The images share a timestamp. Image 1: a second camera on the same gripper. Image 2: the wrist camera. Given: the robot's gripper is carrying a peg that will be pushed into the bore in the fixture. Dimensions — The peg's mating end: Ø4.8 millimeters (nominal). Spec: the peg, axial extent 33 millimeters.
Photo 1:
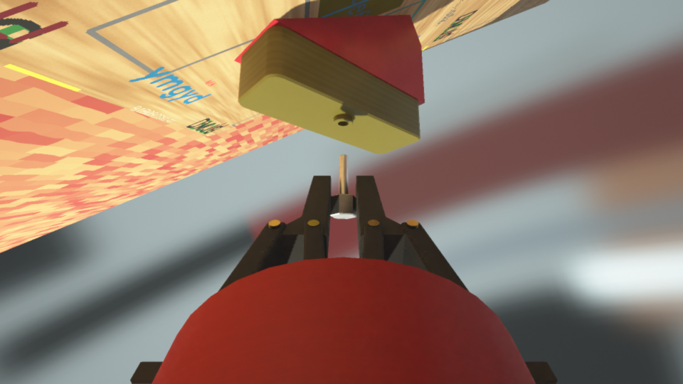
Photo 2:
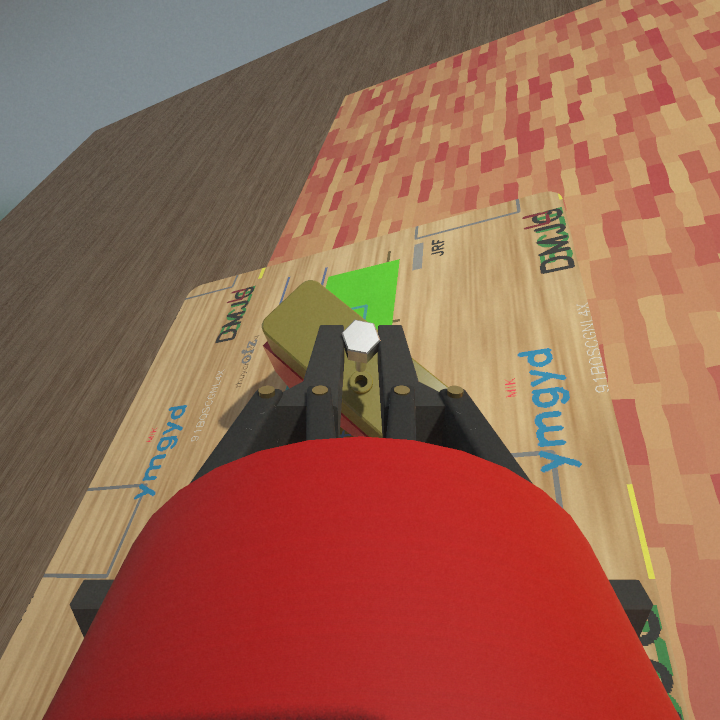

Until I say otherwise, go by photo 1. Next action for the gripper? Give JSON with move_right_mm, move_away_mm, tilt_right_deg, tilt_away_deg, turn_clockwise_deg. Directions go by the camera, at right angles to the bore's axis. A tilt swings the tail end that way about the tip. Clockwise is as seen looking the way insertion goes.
{"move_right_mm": -0.2, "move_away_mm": -0.2, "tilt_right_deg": 0, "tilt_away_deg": 0, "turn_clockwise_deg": 0}
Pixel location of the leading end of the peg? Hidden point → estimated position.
(343, 155)
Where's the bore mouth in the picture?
(343, 123)
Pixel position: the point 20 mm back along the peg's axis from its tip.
(343, 192)
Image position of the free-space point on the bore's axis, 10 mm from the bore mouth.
(343, 140)
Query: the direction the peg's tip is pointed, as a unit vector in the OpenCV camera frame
[0.00, -0.97, 0.24]
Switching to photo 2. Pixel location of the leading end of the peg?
(360, 367)
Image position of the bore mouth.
(361, 381)
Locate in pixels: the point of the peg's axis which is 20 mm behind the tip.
(360, 349)
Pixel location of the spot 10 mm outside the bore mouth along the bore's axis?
(361, 374)
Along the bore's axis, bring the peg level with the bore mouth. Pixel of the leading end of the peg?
(360, 380)
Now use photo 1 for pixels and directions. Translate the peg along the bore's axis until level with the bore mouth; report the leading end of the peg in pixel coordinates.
(343, 123)
